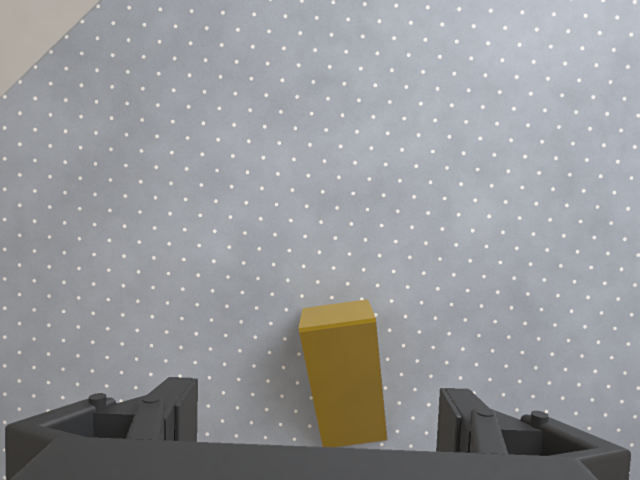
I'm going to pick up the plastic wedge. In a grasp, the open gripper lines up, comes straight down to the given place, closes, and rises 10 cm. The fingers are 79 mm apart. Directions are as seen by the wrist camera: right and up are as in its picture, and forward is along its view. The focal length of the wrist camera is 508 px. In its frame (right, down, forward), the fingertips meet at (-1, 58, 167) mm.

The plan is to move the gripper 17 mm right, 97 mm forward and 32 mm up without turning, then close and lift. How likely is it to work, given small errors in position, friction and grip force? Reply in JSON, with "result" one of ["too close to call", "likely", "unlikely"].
{"result": "too close to call"}

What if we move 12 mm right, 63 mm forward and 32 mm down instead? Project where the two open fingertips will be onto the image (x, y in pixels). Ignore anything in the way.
(257, 435) and (431, 442)

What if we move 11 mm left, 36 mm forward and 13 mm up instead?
(193, 347) and (389, 355)

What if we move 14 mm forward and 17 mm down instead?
(207, 446) and (428, 455)

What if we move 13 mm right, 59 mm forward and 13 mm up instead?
(258, 336) and (436, 343)
